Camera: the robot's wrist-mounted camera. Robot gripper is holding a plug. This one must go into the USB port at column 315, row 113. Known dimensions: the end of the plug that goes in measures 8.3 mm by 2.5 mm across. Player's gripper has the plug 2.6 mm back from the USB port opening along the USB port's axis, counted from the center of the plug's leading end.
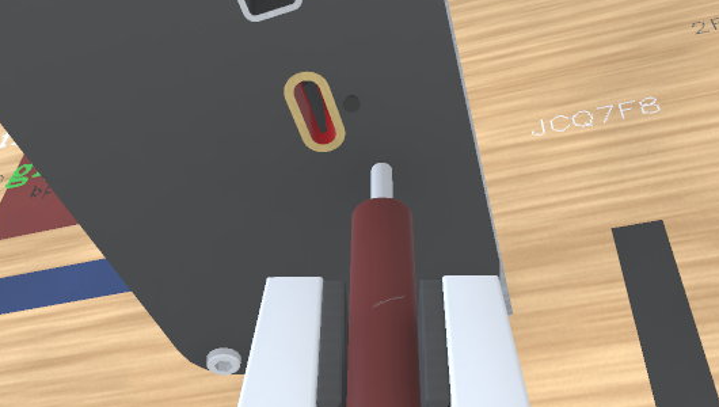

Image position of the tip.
(381, 187)

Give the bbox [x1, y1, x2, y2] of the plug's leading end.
[371, 161, 392, 211]

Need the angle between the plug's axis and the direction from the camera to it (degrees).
42.0°

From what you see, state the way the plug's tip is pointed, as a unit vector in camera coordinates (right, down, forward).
[-0.01, -0.79, 0.62]

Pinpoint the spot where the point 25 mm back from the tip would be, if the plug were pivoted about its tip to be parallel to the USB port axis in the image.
(410, 342)

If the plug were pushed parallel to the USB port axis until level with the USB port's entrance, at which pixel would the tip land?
(379, 174)

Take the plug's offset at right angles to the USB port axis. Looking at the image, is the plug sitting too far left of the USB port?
No

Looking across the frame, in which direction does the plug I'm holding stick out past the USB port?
To the right.

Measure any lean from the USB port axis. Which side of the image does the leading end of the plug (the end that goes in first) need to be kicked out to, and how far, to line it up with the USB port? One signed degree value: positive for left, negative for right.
6.6°

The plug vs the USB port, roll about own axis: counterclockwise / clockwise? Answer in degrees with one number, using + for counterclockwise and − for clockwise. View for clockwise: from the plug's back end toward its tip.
-14.5

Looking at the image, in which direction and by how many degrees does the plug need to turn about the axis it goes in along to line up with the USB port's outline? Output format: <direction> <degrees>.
counterclockwise 14.5

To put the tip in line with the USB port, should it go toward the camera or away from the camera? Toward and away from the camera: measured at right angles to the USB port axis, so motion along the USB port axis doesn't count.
toward

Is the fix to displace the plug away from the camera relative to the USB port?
No

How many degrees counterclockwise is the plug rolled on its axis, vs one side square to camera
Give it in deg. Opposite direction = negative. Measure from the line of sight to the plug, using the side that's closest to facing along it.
0.0

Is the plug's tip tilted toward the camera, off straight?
Yes.

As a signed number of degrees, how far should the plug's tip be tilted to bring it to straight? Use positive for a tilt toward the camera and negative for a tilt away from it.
-2.8°
